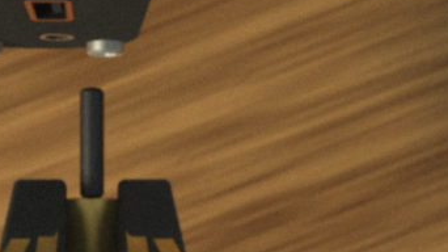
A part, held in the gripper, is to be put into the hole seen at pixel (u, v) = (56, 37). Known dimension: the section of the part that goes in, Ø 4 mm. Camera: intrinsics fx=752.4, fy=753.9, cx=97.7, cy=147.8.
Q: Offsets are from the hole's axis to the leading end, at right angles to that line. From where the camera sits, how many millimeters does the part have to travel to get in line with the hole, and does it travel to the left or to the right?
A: 6 mm, to the left
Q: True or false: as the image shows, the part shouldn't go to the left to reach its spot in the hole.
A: False
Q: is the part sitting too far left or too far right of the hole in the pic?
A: too far right
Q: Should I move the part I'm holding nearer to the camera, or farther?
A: I should move it farther.
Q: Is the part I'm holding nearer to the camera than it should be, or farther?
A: It's nearer than it should be.
